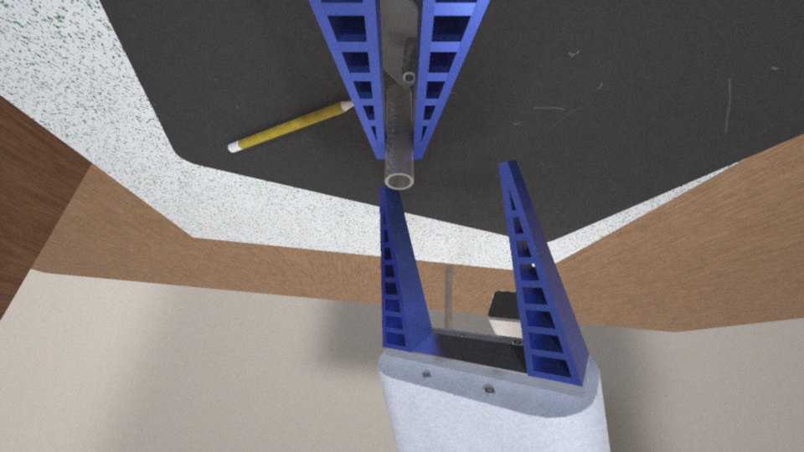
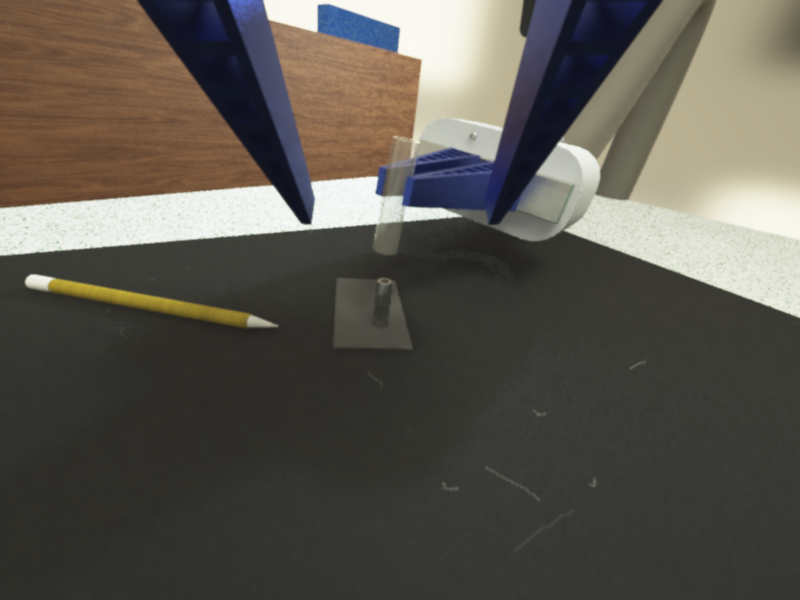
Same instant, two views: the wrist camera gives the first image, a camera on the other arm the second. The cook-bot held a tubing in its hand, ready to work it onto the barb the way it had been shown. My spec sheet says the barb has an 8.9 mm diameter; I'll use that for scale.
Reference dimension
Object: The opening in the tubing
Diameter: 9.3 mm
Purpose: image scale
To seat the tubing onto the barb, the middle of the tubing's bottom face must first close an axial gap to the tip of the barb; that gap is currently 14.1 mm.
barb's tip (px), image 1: (409, 77)
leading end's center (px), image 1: (399, 93)
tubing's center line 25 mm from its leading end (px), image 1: (399, 133)
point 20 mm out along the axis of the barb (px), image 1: (406, 107)
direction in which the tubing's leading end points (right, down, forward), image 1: [0.00, -0.89, 0.46]
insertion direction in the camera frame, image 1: [0.08, -0.91, 0.42]
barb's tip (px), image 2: (384, 281)
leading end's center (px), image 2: (384, 250)
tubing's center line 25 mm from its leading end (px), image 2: (394, 199)
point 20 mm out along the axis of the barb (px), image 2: (388, 242)
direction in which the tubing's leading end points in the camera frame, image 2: [-0.20, 0.86, 0.47]
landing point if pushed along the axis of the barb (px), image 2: (382, 276)
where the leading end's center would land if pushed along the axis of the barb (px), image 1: (401, 72)
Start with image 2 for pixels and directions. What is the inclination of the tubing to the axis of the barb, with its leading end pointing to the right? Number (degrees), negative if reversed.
-5.0
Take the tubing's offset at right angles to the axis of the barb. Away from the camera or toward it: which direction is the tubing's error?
Away from the camera.
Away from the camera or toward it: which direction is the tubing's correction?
Toward the camera.
